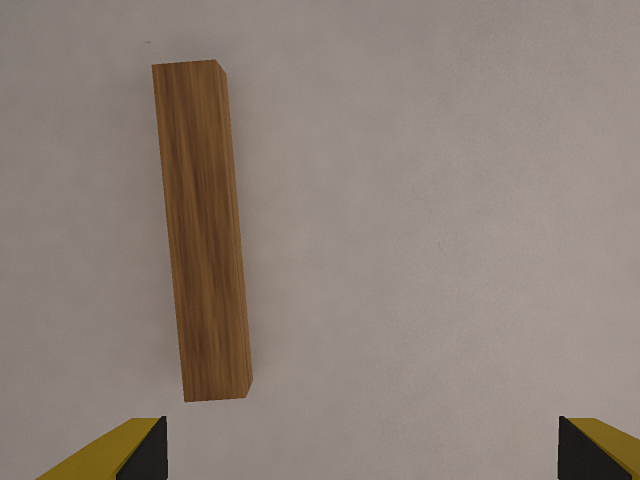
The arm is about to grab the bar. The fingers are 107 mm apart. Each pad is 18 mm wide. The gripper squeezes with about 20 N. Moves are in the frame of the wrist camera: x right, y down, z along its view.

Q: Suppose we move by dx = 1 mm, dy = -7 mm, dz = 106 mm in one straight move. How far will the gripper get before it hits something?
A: About 101 mm

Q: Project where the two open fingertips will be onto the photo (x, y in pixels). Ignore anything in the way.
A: (237, 339) and (453, 339)

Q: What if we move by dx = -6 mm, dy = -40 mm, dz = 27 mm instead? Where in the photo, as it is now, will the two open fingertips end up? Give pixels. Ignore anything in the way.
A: (174, 290) and (496, 289)

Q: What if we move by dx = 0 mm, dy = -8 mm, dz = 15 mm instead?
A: (183, 398) and (532, 398)

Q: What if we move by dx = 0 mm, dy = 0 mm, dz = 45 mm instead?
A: (206, 393) and (496, 393)

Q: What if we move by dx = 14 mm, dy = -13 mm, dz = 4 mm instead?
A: (222, 394) and (601, 395)

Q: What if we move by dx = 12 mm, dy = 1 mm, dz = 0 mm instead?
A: (211, 449) and (601, 450)
